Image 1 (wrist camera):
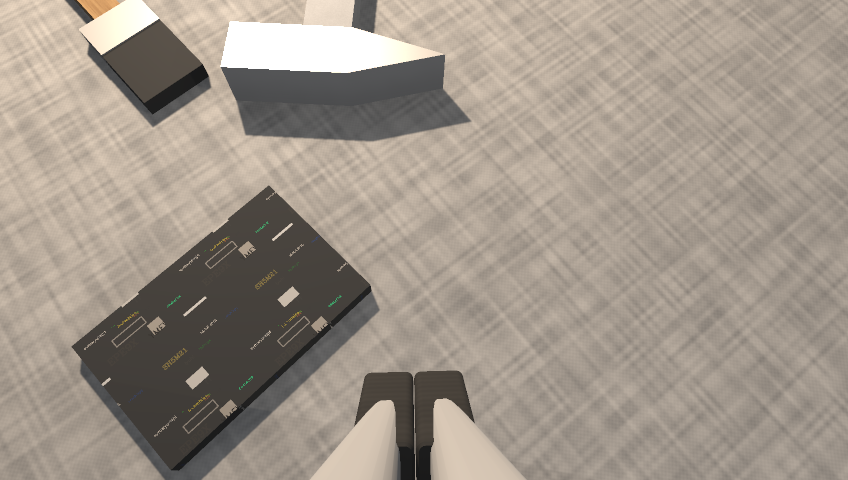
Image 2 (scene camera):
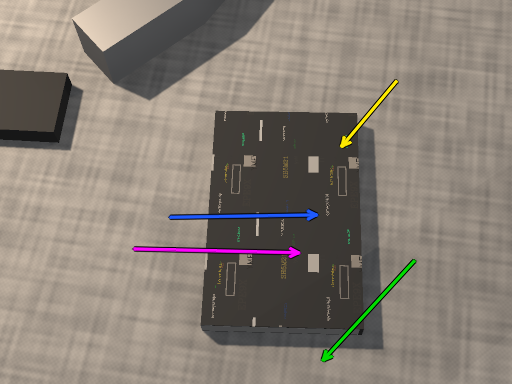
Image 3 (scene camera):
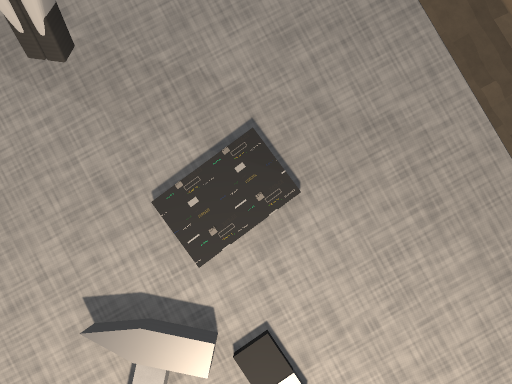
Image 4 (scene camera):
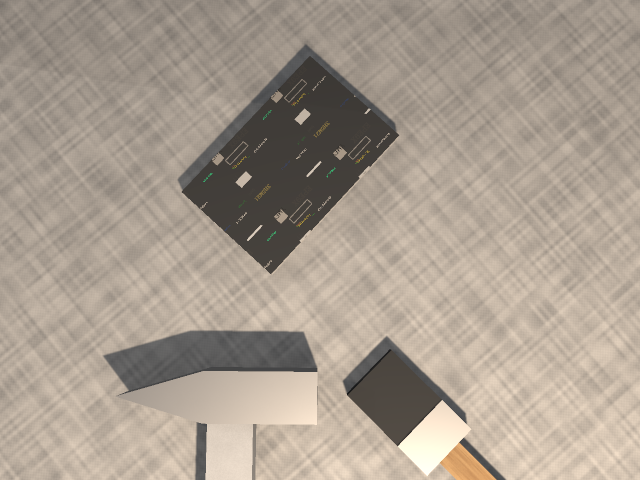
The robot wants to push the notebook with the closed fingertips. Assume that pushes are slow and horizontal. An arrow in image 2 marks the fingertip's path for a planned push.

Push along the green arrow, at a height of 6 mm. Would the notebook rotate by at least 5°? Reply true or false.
true
